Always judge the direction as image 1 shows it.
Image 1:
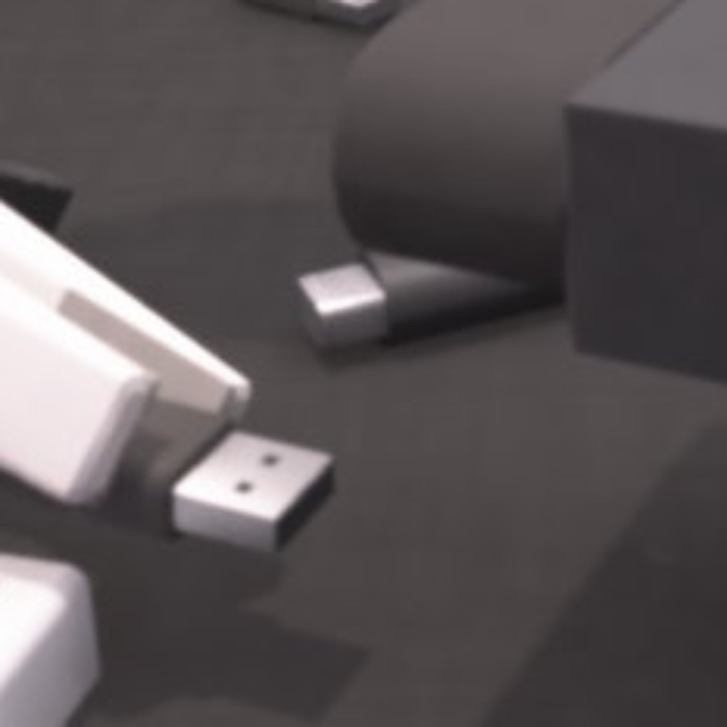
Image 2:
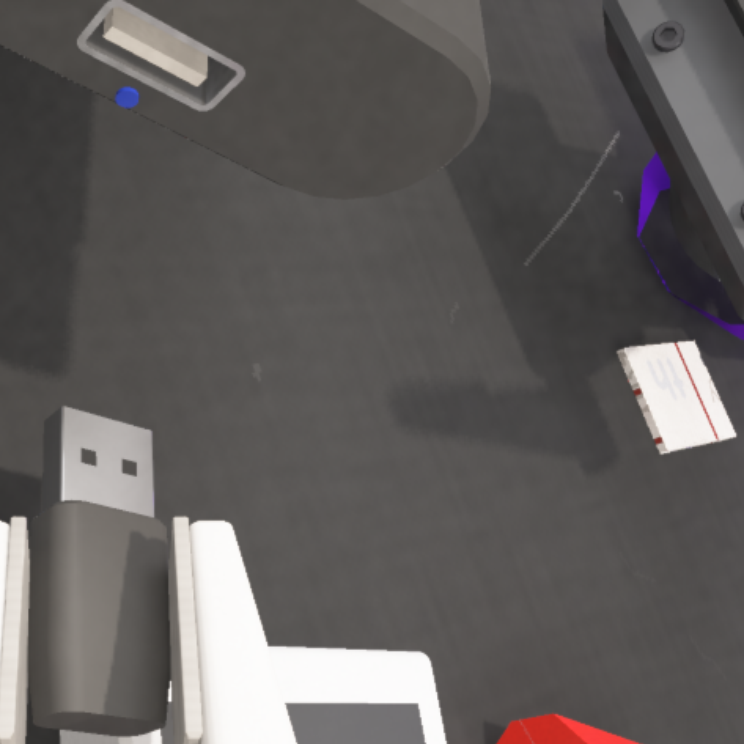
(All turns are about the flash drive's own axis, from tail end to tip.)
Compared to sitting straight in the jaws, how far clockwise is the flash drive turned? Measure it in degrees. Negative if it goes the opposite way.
-31
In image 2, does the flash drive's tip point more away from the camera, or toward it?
Away
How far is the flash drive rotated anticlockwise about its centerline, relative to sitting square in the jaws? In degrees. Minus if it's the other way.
31
